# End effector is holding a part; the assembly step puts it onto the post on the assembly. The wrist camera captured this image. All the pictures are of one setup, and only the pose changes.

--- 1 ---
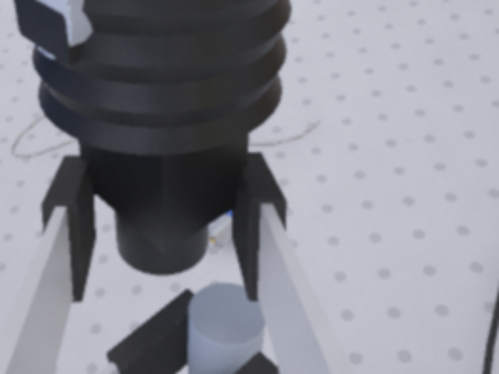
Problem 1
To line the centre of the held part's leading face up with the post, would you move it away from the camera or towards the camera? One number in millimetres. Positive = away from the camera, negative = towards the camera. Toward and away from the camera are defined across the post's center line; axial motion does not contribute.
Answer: -8.3
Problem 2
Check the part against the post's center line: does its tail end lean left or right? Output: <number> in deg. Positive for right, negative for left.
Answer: 0
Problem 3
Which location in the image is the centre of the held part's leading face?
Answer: [162, 241]

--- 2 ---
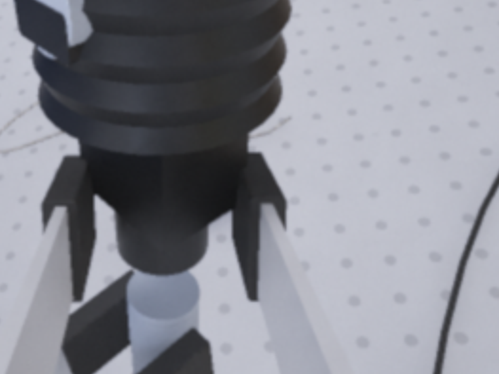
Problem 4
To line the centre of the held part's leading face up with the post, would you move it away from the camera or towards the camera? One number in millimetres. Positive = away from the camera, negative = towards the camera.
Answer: 0.0
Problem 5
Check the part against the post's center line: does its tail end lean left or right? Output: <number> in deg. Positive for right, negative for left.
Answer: 0
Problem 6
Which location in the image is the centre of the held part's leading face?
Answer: [162, 241]
